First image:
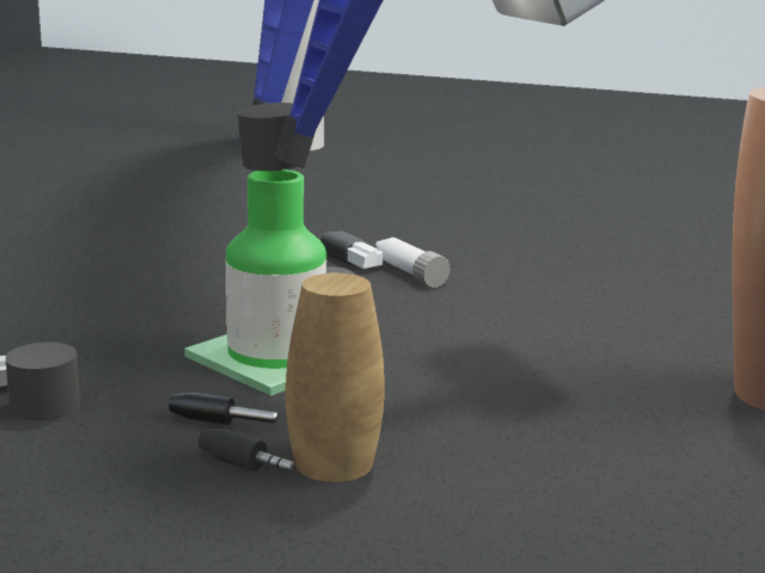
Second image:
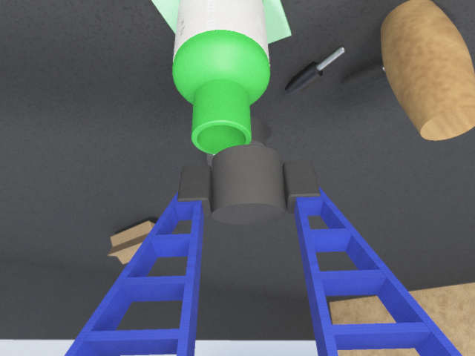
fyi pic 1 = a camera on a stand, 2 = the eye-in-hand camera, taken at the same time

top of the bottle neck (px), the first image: (275, 175)
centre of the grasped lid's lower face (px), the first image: (275, 162)
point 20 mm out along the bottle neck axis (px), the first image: (275, 125)
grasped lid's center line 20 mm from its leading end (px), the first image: (270, 111)
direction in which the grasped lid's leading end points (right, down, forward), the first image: [0.06, 0.93, 0.36]
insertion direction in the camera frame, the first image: [-0.03, 0.94, 0.33]
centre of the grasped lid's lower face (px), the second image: (246, 160)
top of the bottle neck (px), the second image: (221, 139)
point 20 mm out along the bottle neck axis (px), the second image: (221, 188)
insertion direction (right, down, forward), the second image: [-0.02, -0.88, 0.47]
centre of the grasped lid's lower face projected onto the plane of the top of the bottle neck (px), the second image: (246, 143)
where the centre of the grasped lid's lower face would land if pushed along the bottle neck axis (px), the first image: (276, 181)
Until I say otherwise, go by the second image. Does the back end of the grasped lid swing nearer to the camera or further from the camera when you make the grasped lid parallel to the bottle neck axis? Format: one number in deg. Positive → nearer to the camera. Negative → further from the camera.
5
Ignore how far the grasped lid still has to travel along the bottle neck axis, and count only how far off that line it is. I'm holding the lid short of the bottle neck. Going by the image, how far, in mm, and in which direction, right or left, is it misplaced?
9.1 mm, right
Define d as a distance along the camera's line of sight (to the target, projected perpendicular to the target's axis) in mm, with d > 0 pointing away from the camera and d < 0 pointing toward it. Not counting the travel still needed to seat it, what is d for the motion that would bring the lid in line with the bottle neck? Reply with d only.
-2.7
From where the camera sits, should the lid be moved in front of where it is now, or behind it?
in front
